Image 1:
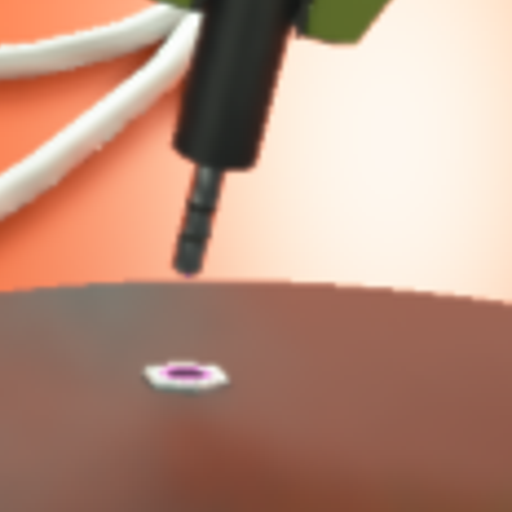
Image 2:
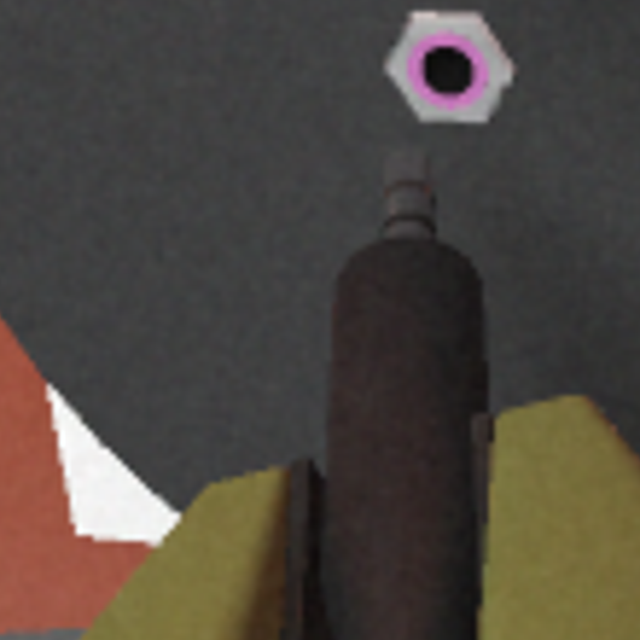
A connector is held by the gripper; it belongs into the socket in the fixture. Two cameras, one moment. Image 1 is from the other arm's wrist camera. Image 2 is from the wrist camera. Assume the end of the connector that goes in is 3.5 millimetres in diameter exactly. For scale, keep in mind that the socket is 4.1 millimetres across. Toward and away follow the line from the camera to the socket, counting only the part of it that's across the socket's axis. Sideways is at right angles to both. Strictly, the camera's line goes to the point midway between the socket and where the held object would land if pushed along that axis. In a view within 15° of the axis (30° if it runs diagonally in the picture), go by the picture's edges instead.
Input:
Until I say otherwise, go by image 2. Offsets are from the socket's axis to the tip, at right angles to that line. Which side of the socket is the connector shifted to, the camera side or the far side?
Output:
The far side, 2 mm.

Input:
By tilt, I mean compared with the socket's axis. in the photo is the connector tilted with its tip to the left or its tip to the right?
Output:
left

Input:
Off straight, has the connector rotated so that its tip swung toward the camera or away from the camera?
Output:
Toward the camera

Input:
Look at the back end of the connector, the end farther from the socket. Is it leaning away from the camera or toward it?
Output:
Away

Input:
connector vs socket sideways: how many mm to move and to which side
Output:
1 mm, left
